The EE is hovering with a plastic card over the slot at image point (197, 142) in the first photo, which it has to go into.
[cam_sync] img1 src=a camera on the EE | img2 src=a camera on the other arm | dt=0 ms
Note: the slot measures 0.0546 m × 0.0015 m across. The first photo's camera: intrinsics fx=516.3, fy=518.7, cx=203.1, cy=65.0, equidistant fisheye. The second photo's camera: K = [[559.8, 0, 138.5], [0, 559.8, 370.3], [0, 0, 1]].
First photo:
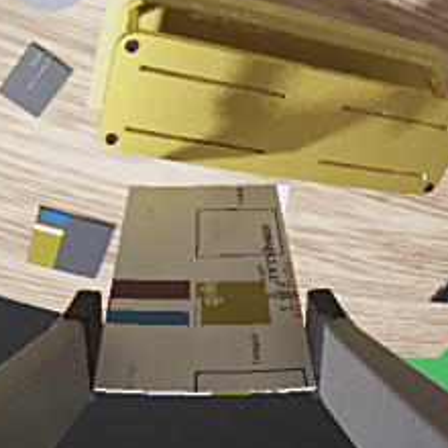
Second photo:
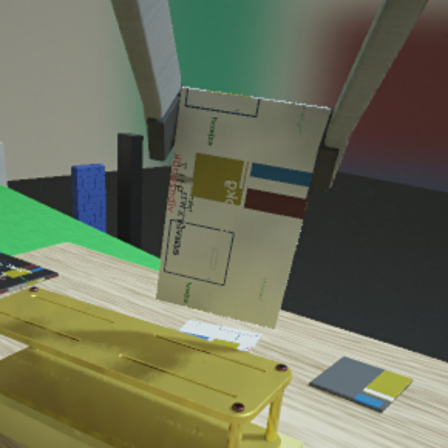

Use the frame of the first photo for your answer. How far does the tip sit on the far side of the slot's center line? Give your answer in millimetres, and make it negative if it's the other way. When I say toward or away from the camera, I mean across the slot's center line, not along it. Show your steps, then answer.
The first photo: tip at [203, 186], slot at [197, 142]
The second photo: tip at [213, 313], slot at [207, 351]
Let g be the gap along the axis, d the offset away from the first photo's camera, and s the offset to the right in the first photo
s ≈ -0.5 mm
In the first photo it looks 16.4 mm out along the axis: 0.55 g + 0.83 d = 16.4
In the second photo it looks 16.8 mm out along the axis: 0.89 g + 0.45 d + 0.04 s = 16.8
Solving: g = 13.4 mm, d = 10.9 mm
Final answer: 10.9
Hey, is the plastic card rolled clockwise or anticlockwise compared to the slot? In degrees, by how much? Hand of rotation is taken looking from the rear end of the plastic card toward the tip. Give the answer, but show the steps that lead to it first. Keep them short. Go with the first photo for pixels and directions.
Across its tip, its midline runs from [133, 186] to [272, 185]
Matched to the slot, that would run from [134, 171] to [269, 199]
So it's rolled about 15° anticlockwise
Final answer: 15° anticlockwise
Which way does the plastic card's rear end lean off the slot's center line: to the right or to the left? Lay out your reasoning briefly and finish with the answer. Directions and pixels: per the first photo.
Tip at [203, 186]
50 mm back along its center line: [204, 288]
If it were straight, that would be at [220, 290]
The difference has a component of 15.8 px to the left
At about 3.46 px/mm, that's 15.8 / 3.46 = 4.6 mm
Its rear end leans asin(4.6 / 50) = 5° that way, so its tip points to the right
Final answer: Left
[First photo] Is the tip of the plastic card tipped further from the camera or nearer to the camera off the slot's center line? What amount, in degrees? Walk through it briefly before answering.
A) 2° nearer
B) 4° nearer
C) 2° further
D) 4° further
If it were straight, the plastic card would be seen about 39° from end-on
It's seen about 37° from end-on
Its rear end leans 39 - 37 = 2° nearer to the camera, so its tip points further from the camera
Final answer: C
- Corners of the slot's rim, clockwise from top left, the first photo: [128, 127], [263, 151], [262, 154], [127, 131]
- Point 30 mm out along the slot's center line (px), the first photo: [205, 191]
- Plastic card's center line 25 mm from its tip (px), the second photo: [223, 259]
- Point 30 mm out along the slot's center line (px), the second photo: [212, 286]
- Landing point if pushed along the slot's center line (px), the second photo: [211, 341]
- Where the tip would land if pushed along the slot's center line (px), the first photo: [199, 165]
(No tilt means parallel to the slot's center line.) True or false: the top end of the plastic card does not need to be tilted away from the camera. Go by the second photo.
False
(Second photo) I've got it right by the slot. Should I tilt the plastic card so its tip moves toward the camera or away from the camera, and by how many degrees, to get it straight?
Tip toward the camera, 3°
